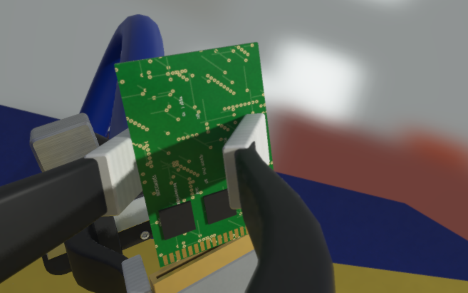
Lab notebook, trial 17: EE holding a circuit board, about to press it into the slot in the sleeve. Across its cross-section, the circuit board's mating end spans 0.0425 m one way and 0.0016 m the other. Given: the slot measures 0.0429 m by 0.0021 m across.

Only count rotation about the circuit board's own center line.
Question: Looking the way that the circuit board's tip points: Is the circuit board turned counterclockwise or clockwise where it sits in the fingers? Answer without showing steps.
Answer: Counterclockwise

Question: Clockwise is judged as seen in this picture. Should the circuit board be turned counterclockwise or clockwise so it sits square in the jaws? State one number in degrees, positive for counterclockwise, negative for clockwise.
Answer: -28.5

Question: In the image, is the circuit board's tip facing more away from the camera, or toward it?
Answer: Away

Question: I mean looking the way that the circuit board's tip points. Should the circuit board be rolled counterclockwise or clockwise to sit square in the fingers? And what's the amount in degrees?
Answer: Clockwise, 28.5°

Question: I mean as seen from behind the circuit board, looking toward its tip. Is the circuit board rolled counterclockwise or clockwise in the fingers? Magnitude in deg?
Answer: Counterclockwise, 28.5°
